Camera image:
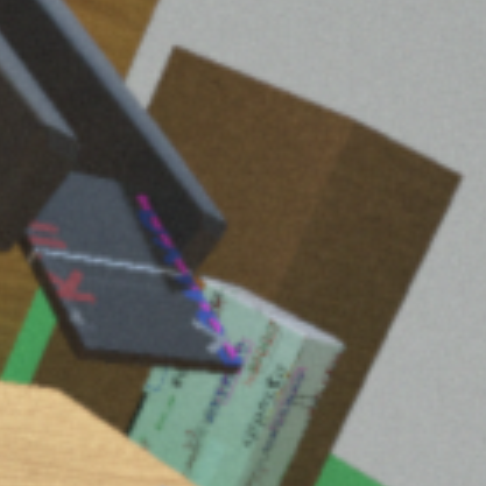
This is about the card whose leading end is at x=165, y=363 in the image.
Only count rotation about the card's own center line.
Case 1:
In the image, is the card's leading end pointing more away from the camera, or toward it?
toward
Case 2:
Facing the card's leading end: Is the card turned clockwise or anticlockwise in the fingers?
anticlockwise
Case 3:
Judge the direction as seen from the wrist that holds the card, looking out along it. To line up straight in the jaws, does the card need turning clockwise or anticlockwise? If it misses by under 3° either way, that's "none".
anticlockwise
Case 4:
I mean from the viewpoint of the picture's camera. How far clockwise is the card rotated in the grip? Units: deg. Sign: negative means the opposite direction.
-13
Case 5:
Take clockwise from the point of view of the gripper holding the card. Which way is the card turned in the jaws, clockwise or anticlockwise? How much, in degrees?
clockwise, 13°
